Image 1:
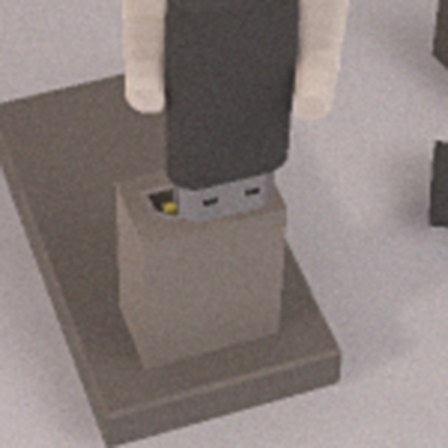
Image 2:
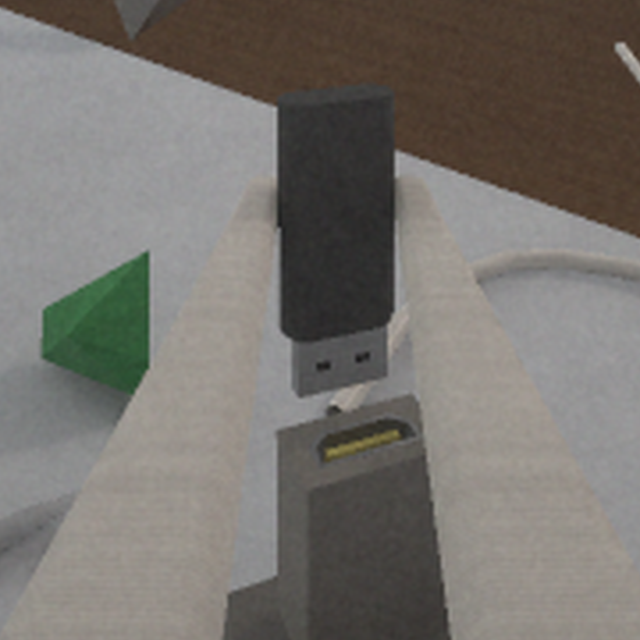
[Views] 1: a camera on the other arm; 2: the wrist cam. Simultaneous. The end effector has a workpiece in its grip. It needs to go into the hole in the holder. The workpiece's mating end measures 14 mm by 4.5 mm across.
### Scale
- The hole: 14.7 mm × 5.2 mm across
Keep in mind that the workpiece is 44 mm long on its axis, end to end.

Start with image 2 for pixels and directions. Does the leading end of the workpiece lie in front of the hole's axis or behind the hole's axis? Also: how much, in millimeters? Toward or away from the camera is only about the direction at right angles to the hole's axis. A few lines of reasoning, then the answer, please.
Image 2: bottom at (337, 380), hole at (363, 438)
Image 1: bottom at (225, 203), hole at (201, 195)
Let g be the gap along the axis, d the offset away from image 2's camera, and s the offset to the right in image 2
s ≈ -3.8 mm
In image 2 it looks 7.4 mm out along the axis: 0.79 g + 0.61 d + 0.01 s = 7.4
In image 1 it looks -1.2 mm out along the axis: 0.66 g - 0.75 d + 0.04 s = -1.2
Solving: g = 5.0 mm, d = 5.8 mm
Final answer: 5.8 mm behind

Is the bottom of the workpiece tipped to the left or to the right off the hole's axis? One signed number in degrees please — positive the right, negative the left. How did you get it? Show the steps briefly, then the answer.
Bottom at (337, 380)
30 mm back along its center line: (336, 187)
If it were straight, that would be at (337, 190)
The difference has a component of 1.4 px to the left
At about 6.93 px/mm, that's 1.4 / 6.93 = 0.2 mm
Its rear end leans asin(0.2 / 30) = 0° that way
Final answer: 0

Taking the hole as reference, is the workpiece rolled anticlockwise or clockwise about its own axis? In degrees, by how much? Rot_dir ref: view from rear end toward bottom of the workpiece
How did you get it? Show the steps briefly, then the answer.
Across its bottom, its midline runs from (293, 391) to (380, 371)
Matched to the hole, that would run from (293, 391) to (380, 370)
So it's rolled about 1° clockwise
Final answer: 1 deg clockwise
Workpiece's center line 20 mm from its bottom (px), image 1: (229, 110)
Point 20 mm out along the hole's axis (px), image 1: (202, 99)
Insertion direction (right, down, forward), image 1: [-0.01, 0.66, 0.75]
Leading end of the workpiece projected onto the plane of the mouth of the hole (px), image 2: (337, 411)
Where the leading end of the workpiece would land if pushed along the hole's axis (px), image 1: (224, 226)
